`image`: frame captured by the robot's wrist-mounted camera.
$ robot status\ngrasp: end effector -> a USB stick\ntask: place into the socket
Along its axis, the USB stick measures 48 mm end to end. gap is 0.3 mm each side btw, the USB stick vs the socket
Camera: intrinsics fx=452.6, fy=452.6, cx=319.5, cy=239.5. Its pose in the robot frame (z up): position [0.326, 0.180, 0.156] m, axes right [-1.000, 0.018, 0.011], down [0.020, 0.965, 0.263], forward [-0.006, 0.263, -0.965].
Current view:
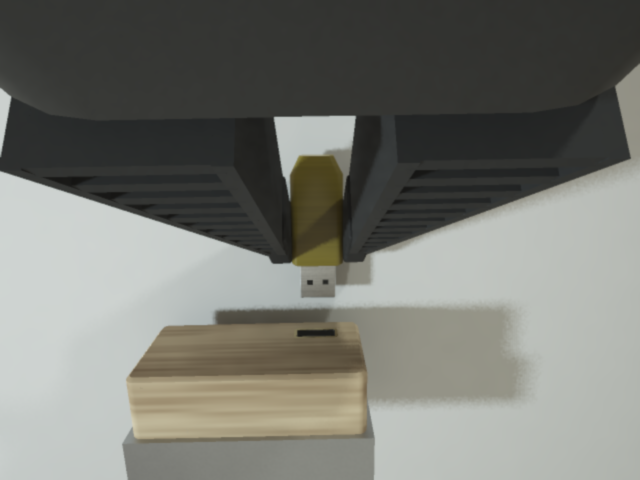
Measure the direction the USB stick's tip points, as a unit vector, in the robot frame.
[0.01, 1.00, 0.00]
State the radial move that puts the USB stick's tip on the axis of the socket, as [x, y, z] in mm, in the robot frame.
[0.9, 0.0, 11.8]
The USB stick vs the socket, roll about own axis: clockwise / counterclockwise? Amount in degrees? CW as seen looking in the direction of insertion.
0 degrees
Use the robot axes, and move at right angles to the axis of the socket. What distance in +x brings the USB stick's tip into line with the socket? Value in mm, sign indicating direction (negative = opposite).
+0.9
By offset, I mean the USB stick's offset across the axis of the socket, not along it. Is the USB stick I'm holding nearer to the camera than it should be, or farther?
It's farther than it should be.
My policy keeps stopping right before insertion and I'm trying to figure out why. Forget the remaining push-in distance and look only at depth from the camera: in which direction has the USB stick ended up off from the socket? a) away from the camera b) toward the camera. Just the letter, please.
a
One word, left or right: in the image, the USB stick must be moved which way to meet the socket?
left
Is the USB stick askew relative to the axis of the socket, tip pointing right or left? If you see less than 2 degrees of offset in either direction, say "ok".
ok
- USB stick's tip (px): (317, 295)
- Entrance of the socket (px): (315, 333)
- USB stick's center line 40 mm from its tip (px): (316, 180)
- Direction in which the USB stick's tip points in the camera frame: [0.01, 0.96, 0.26]
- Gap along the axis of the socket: 8.5 mm
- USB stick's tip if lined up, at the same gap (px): (315, 309)
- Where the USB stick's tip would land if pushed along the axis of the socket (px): (318, 317)
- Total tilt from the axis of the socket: 0 degrees
